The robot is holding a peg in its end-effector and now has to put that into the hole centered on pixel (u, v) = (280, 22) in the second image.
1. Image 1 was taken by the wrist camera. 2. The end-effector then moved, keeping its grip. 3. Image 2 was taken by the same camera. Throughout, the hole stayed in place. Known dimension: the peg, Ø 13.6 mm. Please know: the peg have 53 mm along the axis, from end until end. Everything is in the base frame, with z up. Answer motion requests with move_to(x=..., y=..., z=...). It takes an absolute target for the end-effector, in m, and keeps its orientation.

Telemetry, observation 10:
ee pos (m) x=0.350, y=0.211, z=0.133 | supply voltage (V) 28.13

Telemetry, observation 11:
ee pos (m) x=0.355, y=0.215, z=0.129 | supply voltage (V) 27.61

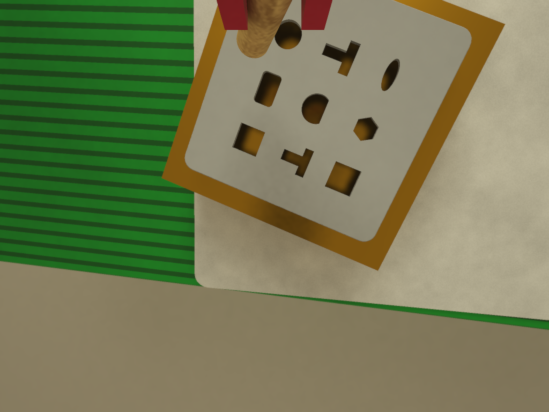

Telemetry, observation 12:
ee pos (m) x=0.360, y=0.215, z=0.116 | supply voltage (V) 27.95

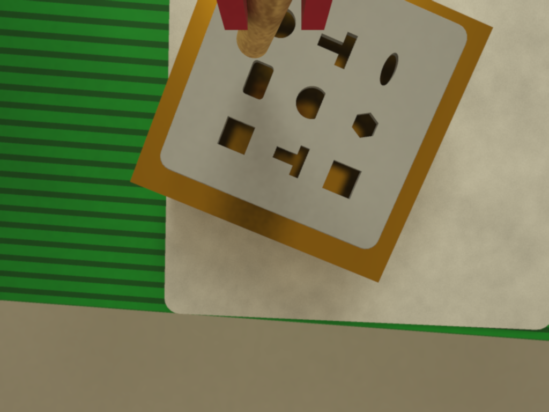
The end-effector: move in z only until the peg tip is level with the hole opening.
move_to(x=0.360, y=0.215, z=0.098)
